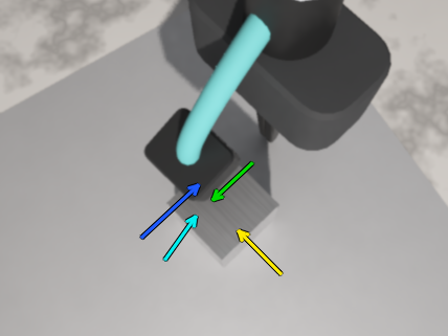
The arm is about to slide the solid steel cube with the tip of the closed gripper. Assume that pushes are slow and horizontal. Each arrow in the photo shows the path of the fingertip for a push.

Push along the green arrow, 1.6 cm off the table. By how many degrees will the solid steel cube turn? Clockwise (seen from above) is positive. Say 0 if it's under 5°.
-21
